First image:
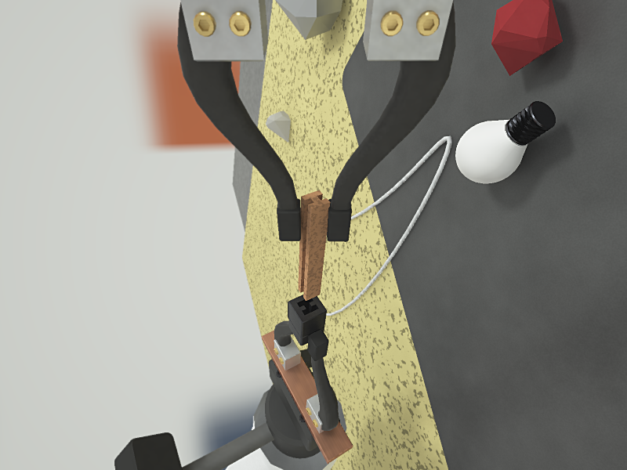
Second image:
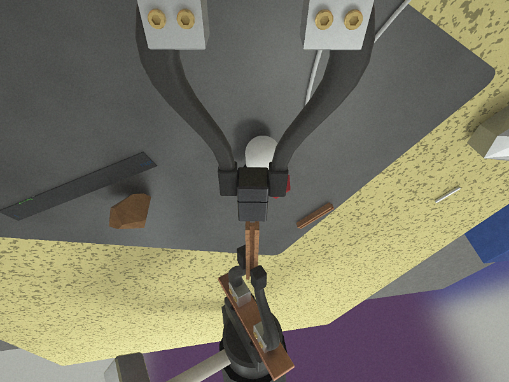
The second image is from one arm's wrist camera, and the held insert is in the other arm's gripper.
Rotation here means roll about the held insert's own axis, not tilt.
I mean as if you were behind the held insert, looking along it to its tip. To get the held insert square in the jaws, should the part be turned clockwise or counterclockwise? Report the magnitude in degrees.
31 deg clockwise

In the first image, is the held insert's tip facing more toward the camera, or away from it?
Away

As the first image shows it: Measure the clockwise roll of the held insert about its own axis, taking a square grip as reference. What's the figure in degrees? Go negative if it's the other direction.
-31
